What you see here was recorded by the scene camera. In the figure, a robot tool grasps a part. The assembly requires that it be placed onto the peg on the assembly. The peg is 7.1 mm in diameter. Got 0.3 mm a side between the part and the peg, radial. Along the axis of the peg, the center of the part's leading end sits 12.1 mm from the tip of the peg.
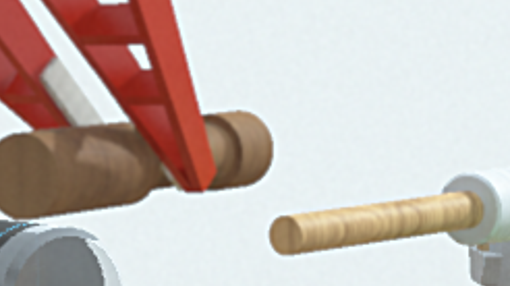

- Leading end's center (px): [240, 148]
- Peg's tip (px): [285, 235]
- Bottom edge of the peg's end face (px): [287, 256]
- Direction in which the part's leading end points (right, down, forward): [0.56, -0.11, 0.82]
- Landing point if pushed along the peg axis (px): [282, 144]
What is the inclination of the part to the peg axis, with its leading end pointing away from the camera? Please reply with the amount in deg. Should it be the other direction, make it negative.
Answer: 7
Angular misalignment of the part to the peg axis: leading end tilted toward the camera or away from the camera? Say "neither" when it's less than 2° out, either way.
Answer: Away
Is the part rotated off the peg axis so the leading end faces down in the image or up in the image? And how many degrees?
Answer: 1° up
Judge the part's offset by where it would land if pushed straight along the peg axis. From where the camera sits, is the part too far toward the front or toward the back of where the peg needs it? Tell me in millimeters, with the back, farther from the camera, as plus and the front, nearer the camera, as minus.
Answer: -1.7 mm
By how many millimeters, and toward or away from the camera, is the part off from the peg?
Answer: 1.7 mm toward the camera.
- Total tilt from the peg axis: 7°
